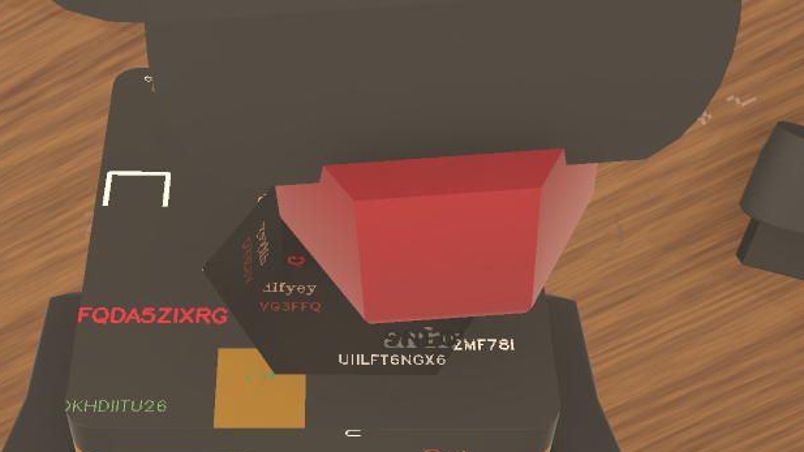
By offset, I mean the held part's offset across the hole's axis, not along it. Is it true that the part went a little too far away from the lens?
No
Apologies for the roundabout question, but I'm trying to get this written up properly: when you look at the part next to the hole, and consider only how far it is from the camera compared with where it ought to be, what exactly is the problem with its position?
It's too close to the camera
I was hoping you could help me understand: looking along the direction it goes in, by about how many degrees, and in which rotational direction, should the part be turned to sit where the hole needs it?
2° clockwise
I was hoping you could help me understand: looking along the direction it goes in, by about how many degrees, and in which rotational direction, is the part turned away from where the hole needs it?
2° counterclockwise
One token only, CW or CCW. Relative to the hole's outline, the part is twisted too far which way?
CCW
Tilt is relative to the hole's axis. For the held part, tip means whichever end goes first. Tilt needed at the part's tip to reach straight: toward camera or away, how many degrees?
Toward, 4°
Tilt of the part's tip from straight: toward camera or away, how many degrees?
Away, 4°
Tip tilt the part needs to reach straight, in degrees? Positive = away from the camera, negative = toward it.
-4°
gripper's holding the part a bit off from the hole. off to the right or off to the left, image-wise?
to the right
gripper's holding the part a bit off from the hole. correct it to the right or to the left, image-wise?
to the left
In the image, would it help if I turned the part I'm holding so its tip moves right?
No
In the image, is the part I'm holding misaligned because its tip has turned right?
Yes
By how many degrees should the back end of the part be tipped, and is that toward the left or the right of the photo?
5°, toward the right.
